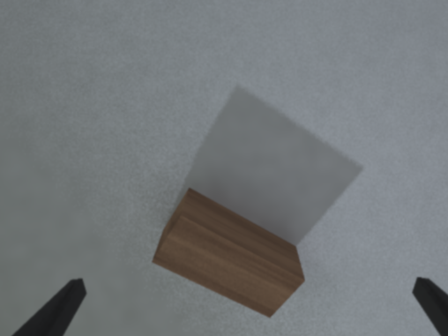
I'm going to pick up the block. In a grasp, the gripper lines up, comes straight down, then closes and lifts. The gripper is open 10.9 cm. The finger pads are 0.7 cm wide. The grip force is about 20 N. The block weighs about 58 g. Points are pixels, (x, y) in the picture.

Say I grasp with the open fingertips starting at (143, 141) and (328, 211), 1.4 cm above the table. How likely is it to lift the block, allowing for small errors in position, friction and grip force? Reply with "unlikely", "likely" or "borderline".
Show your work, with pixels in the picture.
Way in: clear.
Between the pads: nothing. They close 1.9 cm to the side of it.
Answer: unlikely
